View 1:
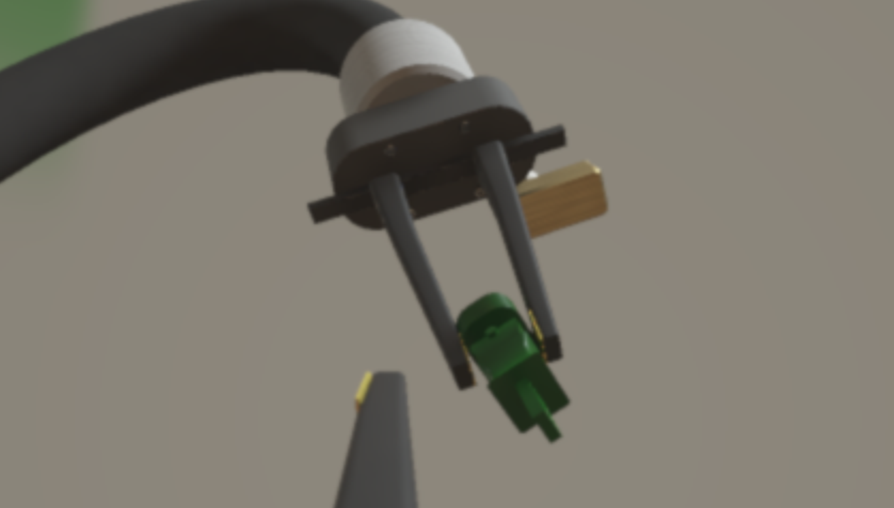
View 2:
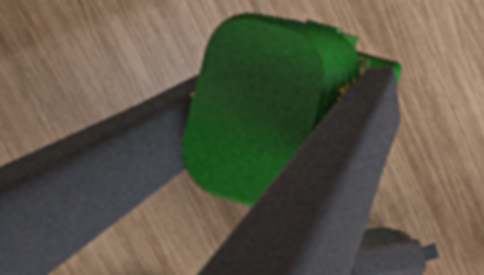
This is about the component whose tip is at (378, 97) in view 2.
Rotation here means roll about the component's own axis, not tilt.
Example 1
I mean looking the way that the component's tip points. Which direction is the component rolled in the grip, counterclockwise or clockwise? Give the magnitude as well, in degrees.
clockwise, 17 deg

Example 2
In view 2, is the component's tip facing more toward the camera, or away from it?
away

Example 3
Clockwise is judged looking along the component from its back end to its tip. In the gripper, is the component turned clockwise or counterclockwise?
clockwise

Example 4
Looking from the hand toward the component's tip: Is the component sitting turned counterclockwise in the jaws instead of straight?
no

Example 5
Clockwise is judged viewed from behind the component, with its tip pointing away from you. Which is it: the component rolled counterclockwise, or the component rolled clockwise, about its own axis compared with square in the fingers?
clockwise
